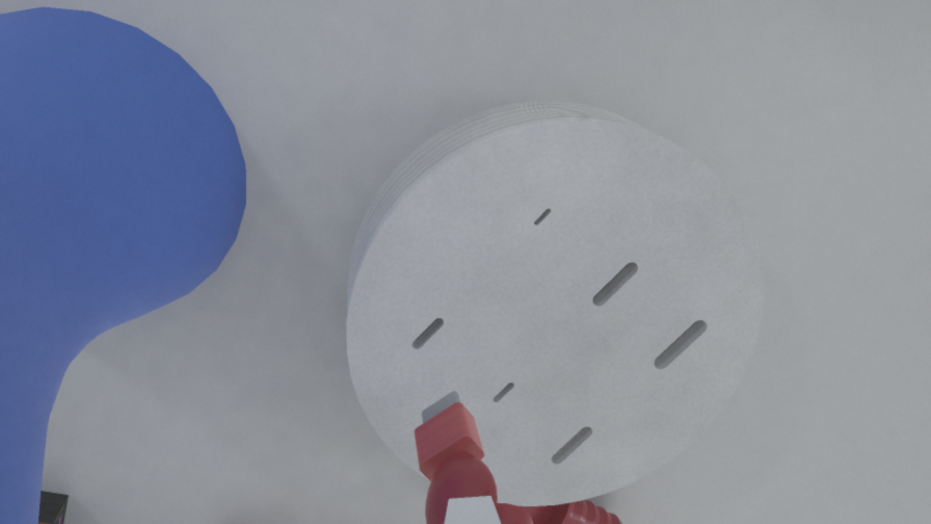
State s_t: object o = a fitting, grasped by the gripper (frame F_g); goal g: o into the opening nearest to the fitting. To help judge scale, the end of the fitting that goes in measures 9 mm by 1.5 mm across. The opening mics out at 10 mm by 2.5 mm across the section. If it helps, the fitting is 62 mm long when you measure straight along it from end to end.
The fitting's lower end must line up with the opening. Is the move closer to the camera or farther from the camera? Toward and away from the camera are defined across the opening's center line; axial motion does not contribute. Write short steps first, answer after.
Tip at [439, 403], opening at [427, 333]
Gap along the axis ≈ 25.0 mm
Pushed straight in, it lands at [428, 345]
Its miss has a component of 11.3 px farther from the camera
Scale that way ≈ 3.72 px/mm
Offset = 11.3 / 3.72 = 3.0 mm
So: closer
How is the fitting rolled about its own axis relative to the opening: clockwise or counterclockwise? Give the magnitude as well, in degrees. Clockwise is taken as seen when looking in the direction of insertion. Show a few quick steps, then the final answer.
Across its tip, its midline runs from [423, 413] to [456, 392]
Matched to the opening, that would run from [425, 416] to [453, 389]
So it's rolled about 12° clockwise
So: clockwise, 12 degrees
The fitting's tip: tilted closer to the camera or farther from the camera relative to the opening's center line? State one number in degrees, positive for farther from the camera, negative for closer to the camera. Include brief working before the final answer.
If it were straight, the fitting would be seen about 34° from end-on
It's seen about 37° from end-on
Its rear end leans 37 - 34 = 3° farther from the camera, so its tip points closer to the camera
So: -3
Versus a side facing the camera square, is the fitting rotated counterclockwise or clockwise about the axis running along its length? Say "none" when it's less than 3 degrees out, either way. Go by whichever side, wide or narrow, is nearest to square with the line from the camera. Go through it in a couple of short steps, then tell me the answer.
Across its tip, its midline runs from [423, 413] to [456, 392]
Square to the camera, that would run from [419, 407] to [459, 398]
So it's rolled about 25° counterclockwise
So: counterclockwise
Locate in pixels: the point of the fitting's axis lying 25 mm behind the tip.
[457, 488]
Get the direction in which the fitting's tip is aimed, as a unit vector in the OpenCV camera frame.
[-0.16, -0.42, 0.89]
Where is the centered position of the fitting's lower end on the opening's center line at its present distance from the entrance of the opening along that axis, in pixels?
[439, 390]
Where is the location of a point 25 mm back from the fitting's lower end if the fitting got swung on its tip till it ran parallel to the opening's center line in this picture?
[455, 482]
